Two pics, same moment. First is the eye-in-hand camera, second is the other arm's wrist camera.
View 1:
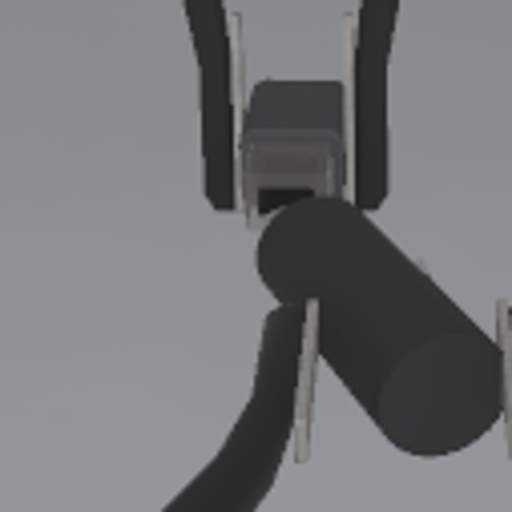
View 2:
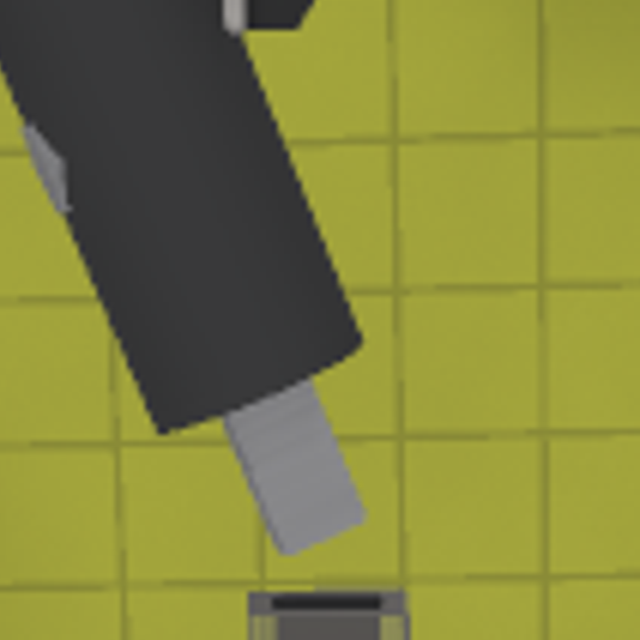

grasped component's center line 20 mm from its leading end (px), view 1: (347,285)
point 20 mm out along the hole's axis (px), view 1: (274,273)
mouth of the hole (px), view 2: (327,602)
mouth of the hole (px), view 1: (286,203)
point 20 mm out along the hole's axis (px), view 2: (324,264)
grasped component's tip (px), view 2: (322,536)
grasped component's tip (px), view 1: (286,218)
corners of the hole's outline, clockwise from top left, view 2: (276,596), (378,595), (379,609), (275,610)

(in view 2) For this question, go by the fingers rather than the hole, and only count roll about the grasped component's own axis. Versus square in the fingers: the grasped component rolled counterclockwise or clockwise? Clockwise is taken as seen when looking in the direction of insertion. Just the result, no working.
counterclockwise
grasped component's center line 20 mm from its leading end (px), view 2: (190,220)
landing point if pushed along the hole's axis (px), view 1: (288,205)
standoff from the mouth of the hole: 4.0 mm
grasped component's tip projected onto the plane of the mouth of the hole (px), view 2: (323,601)

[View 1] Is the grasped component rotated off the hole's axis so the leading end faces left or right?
left

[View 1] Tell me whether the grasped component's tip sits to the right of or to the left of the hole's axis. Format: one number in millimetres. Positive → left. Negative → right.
-0.3
